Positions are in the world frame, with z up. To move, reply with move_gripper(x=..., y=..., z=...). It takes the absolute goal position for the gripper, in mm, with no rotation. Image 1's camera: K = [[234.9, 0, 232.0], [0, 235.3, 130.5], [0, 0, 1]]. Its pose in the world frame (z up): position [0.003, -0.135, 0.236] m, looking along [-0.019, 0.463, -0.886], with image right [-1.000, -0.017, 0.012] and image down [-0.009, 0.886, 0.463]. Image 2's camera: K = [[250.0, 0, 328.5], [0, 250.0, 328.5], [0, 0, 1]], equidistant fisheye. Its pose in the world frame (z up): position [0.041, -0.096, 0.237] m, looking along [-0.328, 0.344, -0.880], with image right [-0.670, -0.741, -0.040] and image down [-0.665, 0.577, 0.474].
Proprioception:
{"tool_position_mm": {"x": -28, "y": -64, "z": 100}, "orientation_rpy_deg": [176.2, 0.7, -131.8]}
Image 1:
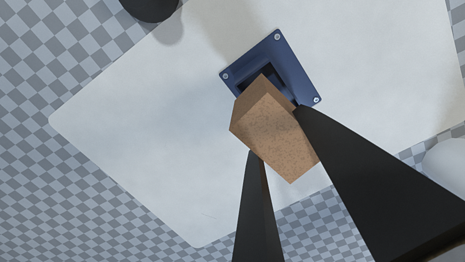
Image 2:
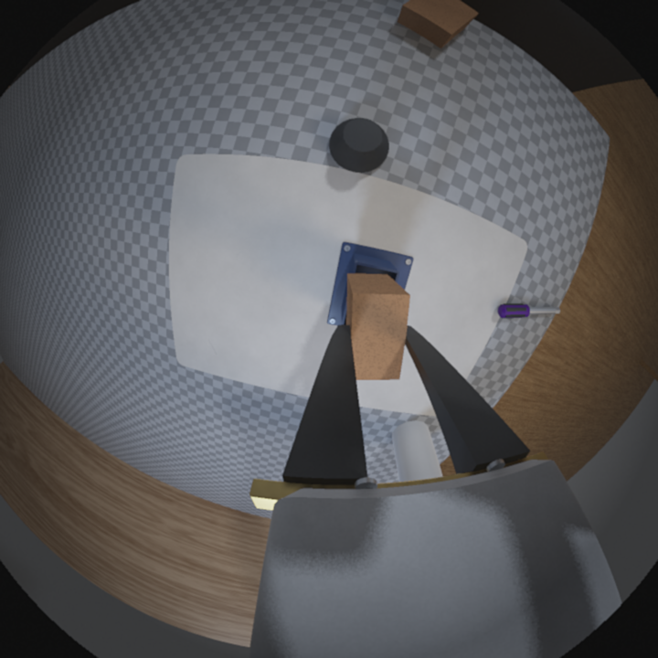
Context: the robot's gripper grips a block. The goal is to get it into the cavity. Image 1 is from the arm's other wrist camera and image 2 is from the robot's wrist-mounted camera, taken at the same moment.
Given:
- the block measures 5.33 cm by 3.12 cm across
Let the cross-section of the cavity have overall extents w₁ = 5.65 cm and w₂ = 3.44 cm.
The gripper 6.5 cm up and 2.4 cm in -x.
move_gripper(x=-52, y=-64, z=165)
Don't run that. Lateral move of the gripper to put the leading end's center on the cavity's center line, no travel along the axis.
move_gripper(x=-30, y=-68, z=100)
